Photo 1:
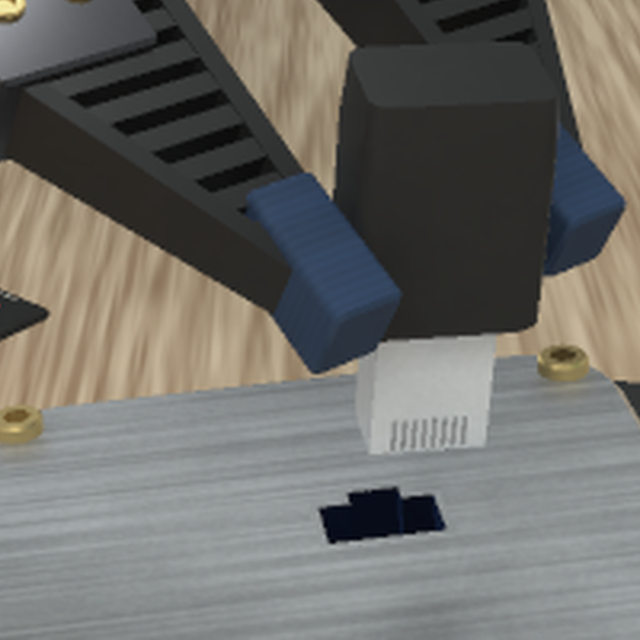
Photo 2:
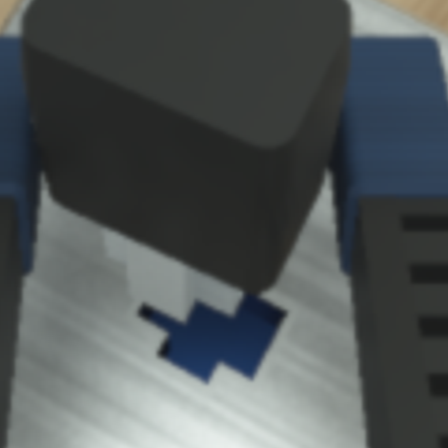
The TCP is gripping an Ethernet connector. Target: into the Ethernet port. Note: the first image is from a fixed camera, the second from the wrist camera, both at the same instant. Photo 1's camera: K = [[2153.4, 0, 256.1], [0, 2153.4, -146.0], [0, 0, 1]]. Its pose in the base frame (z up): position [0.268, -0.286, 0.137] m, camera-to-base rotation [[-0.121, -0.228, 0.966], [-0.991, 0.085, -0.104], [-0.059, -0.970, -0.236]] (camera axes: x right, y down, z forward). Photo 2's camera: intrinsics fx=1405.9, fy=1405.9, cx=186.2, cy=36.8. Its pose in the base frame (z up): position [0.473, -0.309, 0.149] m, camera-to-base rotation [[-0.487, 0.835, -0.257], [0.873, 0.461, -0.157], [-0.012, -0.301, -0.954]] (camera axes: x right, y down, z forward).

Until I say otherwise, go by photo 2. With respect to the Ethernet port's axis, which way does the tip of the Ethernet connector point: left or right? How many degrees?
left, 0.7 deg
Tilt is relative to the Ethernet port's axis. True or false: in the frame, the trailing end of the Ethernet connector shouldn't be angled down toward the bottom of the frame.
False
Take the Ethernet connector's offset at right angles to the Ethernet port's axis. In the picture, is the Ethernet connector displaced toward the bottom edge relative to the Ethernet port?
No
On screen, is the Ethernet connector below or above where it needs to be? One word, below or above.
above
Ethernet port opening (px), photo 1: (381, 518)
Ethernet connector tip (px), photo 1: (418, 430)
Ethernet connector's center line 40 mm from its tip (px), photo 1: (452, 73)
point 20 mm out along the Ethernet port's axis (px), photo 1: (372, 336)
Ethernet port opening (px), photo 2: (212, 313)
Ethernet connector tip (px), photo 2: (186, 252)
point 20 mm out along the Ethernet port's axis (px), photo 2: (213, 283)
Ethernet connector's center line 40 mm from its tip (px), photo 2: (186, 18)
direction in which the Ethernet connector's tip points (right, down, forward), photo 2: [0.00, 0.48, 0.88]
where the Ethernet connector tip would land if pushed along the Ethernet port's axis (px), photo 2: (188, 270)
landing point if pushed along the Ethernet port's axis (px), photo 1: (423, 526)
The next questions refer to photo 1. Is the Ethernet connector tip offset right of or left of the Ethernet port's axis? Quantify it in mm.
right, 4.1 mm
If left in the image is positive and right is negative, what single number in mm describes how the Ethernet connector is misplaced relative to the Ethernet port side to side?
-4.1 mm
